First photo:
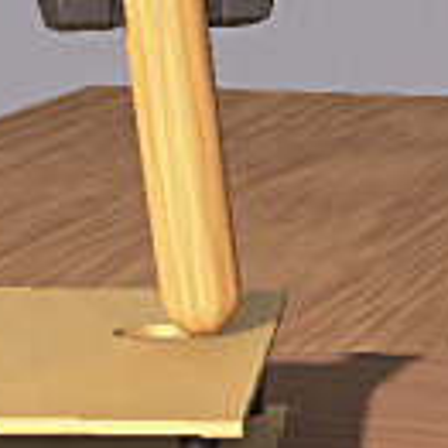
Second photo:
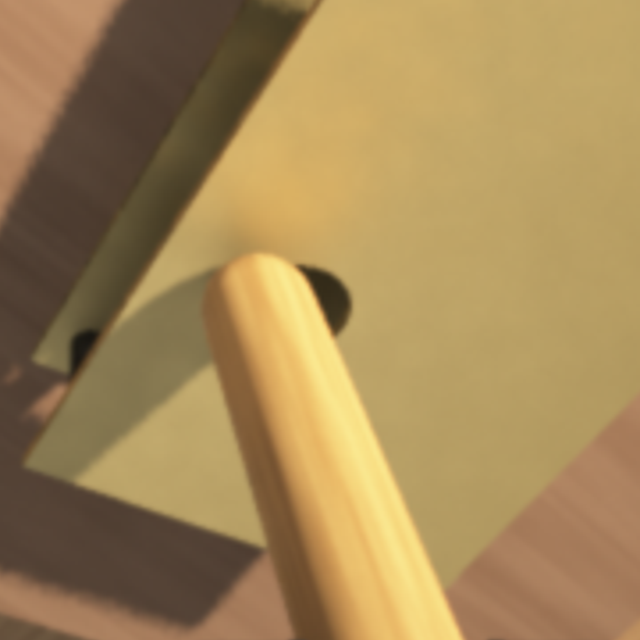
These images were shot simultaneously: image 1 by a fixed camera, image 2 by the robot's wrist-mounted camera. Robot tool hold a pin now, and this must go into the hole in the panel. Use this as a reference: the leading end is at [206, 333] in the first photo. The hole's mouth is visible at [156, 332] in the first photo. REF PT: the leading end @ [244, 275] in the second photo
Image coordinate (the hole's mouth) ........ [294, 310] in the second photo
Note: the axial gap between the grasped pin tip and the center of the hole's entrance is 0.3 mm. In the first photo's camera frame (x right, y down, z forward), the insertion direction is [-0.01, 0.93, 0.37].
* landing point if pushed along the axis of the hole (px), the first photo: [206, 335]
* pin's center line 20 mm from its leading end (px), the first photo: [186, 183]
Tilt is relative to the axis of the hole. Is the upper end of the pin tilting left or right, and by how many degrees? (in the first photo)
Left, 7 degrees
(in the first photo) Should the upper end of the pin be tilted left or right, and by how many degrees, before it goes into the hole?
Right, 7 degrees
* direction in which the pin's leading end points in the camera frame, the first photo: [0.11, 0.91, 0.41]
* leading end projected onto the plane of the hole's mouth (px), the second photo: [244, 273]
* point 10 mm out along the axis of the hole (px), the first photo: [155, 257]
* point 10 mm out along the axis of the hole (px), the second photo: [310, 382]
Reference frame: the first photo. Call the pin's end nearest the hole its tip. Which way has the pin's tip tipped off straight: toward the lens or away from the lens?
Away from the lens, by 2°.
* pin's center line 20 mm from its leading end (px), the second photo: [300, 430]
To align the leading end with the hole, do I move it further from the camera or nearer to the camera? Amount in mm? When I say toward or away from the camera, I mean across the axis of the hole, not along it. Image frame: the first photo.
further, 3 mm
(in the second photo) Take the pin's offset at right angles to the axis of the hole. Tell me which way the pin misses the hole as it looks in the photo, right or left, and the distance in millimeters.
Left, 4 millimeters
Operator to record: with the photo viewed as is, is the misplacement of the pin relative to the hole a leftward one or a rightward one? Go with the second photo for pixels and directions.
Leftward
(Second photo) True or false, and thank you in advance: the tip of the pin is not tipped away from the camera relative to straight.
True
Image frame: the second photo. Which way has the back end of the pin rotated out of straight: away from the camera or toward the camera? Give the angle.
Away from the camera, 2°
